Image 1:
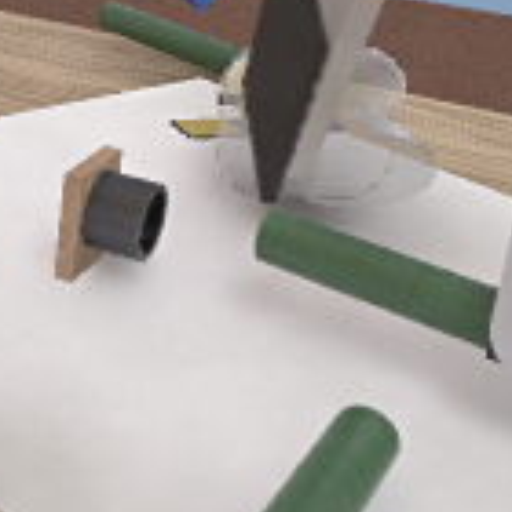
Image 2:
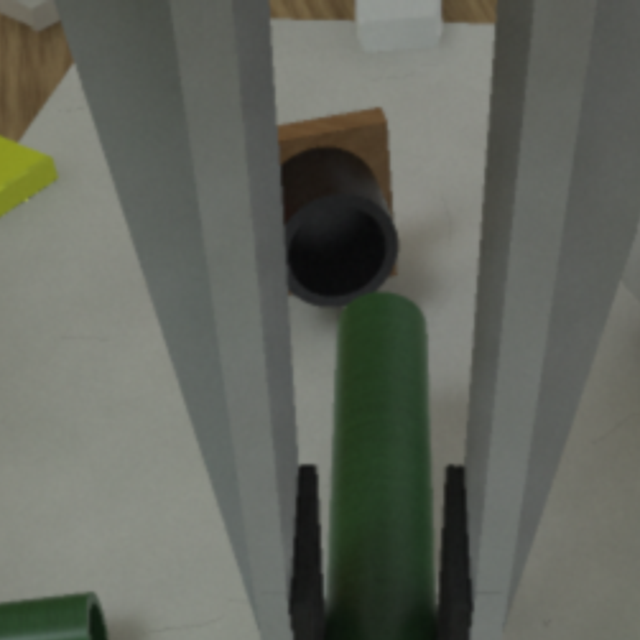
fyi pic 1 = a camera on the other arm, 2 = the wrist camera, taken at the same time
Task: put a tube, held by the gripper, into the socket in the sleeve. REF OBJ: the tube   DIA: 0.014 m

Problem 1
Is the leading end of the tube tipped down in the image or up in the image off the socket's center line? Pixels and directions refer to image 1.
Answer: Up
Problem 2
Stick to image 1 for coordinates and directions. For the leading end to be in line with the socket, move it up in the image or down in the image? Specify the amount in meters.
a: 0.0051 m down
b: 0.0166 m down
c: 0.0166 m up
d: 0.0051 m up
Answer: a
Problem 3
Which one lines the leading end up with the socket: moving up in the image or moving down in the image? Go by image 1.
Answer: Down
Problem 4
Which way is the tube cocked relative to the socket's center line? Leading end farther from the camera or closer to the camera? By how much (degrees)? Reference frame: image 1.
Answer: Farther, 11°
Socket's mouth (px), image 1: (152, 223)
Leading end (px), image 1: (268, 234)
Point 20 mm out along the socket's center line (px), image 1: (225, 243)
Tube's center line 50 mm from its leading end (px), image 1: (468, 309)
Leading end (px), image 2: (381, 331)
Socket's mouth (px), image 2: (337, 253)
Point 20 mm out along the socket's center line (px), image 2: (360, 321)
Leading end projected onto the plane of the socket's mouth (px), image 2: (344, 225)
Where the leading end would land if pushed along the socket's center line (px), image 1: (157, 204)
